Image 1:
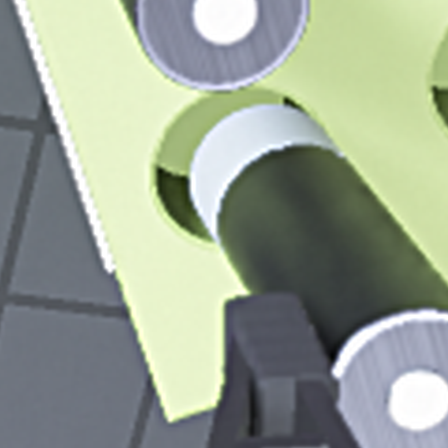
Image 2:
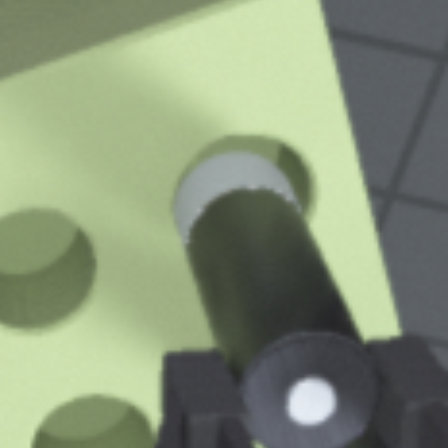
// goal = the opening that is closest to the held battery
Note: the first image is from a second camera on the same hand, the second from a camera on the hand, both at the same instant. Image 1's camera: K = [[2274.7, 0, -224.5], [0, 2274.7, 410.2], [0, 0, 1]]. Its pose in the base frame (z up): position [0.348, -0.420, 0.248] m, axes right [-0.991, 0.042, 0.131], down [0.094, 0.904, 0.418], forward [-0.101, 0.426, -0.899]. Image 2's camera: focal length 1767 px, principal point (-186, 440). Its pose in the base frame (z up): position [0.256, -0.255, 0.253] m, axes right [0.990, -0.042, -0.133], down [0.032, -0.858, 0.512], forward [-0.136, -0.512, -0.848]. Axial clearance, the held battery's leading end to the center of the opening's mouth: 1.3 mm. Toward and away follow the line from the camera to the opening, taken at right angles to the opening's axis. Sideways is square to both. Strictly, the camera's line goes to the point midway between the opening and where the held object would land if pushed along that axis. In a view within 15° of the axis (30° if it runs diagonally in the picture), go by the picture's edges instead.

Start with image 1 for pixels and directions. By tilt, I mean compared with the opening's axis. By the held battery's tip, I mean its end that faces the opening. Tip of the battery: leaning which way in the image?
Left
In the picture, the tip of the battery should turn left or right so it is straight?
right
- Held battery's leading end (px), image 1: (262, 173)
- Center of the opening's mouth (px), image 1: (240, 169)
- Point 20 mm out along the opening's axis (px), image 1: (283, 250)
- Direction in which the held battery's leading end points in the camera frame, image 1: [-0.05, -0.44, 0.90]
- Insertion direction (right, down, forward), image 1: [-0.01, -0.46, 0.89]
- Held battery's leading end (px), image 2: (232, 205)
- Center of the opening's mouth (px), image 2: (245, 200)
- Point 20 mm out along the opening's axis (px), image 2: (279, 263)
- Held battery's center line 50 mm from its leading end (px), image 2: (308, 397)
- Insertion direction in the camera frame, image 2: [0.02, -0.48, 0.88]
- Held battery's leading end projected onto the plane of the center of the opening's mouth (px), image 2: (230, 201)
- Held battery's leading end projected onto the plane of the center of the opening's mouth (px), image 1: (259, 168)
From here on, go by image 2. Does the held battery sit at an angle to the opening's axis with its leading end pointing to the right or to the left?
Right
